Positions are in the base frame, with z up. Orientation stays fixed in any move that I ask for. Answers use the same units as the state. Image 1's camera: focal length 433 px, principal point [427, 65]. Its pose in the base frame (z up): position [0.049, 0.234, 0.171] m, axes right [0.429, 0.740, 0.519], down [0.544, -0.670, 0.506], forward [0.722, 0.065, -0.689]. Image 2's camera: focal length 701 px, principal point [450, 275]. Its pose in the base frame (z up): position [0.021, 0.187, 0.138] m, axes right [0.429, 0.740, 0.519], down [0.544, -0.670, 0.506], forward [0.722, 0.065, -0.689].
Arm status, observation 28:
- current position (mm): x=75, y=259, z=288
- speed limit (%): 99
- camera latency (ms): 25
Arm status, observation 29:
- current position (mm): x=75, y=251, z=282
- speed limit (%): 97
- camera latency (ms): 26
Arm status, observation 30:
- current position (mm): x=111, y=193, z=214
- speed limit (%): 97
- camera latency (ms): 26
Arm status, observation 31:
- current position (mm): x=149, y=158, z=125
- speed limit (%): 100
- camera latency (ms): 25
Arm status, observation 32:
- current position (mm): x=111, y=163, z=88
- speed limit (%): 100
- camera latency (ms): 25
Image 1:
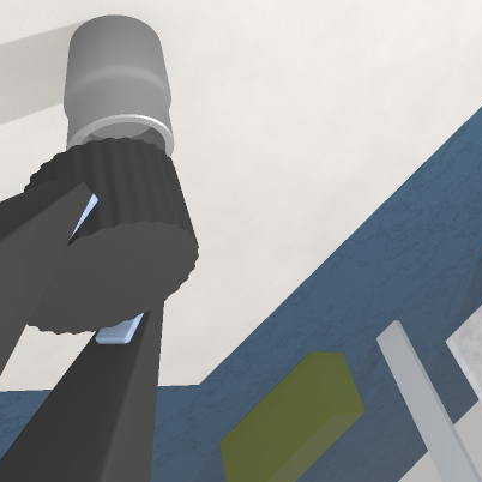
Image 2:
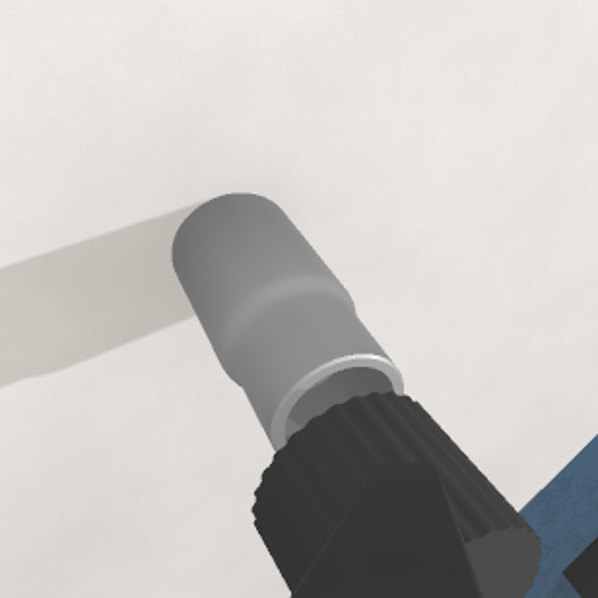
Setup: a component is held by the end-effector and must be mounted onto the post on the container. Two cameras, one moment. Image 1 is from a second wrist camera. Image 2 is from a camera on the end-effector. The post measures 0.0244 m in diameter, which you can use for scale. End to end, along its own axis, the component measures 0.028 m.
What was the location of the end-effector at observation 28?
x=75, y=259, z=288

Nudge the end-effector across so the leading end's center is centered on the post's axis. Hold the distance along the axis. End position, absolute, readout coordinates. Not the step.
x=113, y=167, z=88
